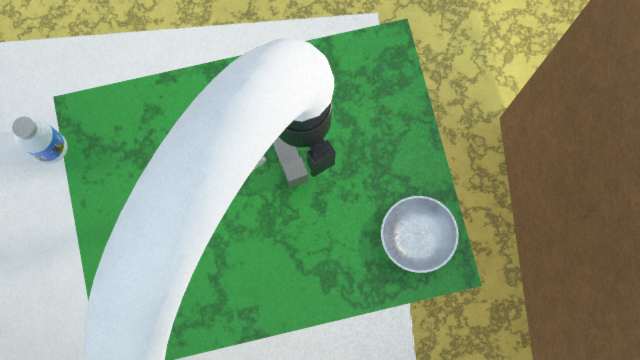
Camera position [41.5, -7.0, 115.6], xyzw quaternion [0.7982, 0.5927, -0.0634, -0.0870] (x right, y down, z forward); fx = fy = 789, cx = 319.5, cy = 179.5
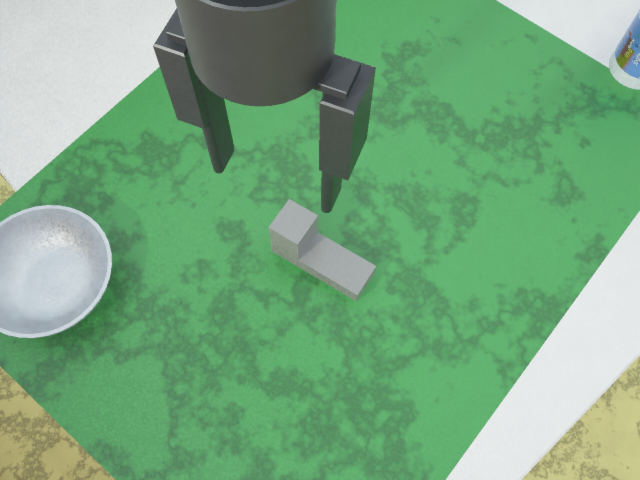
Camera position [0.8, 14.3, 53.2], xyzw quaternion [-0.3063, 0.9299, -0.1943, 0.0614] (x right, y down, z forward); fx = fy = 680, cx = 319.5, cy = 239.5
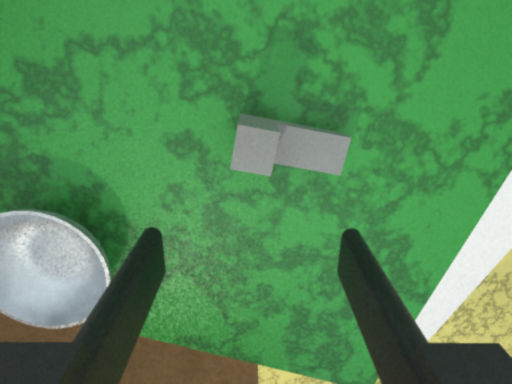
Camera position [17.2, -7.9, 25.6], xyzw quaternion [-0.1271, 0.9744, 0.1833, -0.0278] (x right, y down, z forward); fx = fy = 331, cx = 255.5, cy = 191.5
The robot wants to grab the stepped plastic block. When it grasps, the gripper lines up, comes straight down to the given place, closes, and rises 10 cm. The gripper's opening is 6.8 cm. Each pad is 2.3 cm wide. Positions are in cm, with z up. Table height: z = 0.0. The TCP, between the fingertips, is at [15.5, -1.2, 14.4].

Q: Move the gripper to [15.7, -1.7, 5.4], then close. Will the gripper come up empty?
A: Yes.

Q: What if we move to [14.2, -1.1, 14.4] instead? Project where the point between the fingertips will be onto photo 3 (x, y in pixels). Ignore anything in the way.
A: [282, 262]
